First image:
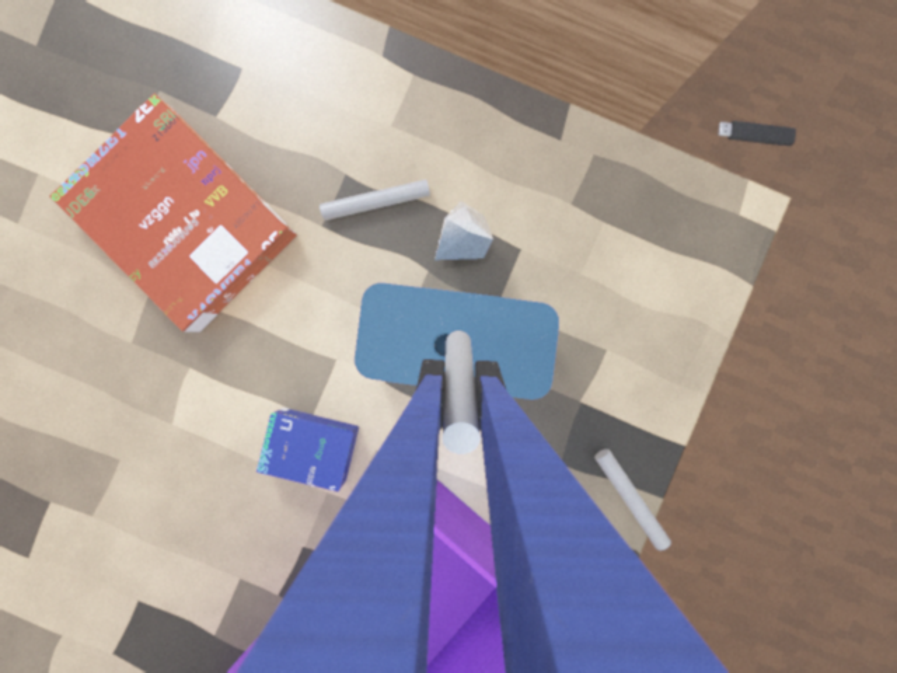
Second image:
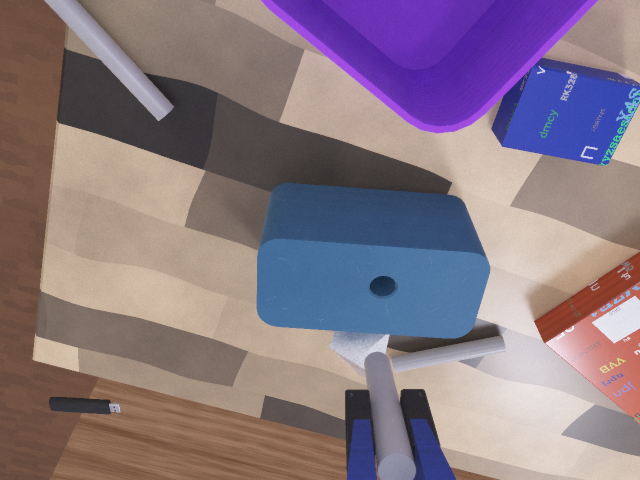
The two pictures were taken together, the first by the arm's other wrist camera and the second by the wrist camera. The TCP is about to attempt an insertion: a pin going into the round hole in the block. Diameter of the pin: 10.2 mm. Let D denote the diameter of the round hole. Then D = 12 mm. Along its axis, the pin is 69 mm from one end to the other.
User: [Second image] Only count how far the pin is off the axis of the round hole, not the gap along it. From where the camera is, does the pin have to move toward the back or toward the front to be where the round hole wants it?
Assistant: front

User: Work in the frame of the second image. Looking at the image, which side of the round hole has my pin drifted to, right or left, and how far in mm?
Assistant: Left, 5.8 mm

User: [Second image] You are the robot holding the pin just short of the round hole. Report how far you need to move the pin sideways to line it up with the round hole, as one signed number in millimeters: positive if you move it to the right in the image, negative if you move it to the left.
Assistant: +5.8 mm

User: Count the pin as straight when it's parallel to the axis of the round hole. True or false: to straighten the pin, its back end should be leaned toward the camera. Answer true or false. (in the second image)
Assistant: false

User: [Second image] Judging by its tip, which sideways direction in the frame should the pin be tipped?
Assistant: Right
